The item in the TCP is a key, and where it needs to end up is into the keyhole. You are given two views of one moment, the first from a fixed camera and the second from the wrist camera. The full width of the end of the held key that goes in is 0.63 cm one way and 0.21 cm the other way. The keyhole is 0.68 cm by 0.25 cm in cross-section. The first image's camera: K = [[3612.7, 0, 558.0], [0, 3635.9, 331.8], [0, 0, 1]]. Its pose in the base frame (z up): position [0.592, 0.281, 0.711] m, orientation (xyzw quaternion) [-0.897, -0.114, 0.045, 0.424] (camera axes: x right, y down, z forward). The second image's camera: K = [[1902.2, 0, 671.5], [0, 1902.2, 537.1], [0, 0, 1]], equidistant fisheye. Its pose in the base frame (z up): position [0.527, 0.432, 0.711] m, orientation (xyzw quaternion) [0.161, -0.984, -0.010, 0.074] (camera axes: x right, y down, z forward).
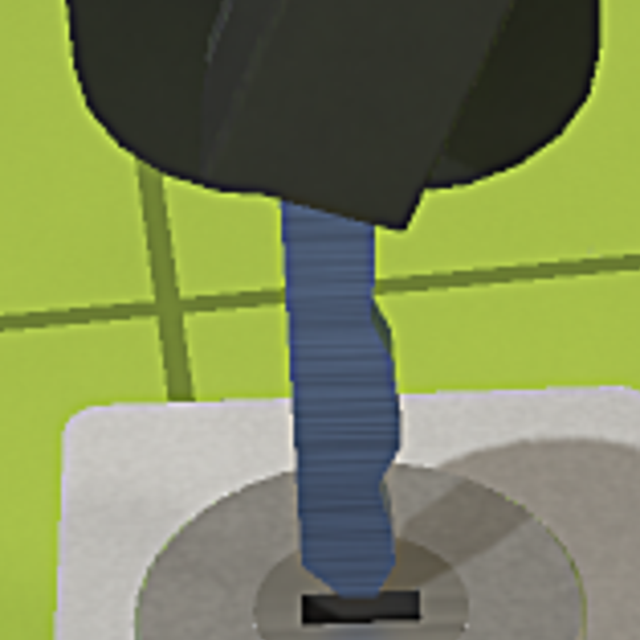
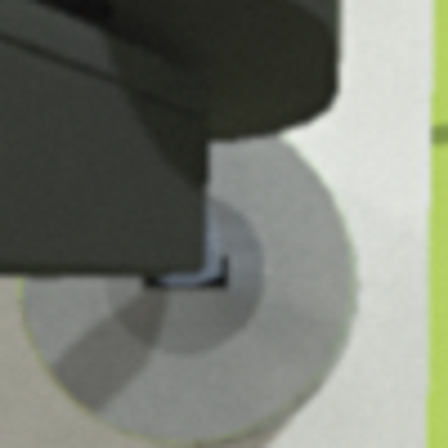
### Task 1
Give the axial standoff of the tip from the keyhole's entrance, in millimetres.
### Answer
2.1 mm

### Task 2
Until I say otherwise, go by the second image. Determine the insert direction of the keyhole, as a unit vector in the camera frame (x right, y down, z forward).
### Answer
[-0.14, -0.04, 0.99]

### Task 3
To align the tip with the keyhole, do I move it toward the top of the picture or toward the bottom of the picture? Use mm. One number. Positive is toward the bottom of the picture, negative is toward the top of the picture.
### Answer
0.0

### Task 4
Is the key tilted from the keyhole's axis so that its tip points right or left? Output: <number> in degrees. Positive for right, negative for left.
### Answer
-1

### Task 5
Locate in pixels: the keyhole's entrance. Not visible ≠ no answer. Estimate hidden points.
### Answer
(184, 272)

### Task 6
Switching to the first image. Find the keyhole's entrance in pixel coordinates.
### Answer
(361, 608)

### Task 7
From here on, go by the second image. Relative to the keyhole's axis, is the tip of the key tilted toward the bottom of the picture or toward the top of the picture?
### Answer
down

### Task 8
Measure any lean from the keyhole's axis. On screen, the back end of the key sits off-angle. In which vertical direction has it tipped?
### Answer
Up

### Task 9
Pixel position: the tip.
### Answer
(182, 270)

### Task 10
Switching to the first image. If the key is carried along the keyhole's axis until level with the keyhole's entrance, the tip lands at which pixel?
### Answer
(359, 608)

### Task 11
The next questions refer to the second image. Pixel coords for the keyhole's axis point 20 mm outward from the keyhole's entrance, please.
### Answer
(150, 244)

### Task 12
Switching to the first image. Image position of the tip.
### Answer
(358, 581)

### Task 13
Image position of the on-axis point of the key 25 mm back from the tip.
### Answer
(347, 287)

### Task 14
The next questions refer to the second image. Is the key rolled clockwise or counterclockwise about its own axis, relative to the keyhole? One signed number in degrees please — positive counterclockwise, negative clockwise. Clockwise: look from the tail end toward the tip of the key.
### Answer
-1

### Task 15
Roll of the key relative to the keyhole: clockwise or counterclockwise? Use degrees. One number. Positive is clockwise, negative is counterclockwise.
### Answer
+1

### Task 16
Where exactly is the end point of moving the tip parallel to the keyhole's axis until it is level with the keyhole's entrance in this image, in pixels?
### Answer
(185, 272)

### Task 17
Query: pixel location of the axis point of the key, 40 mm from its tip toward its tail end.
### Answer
(112, 79)

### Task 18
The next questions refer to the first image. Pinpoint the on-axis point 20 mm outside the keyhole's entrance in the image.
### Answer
(354, 337)
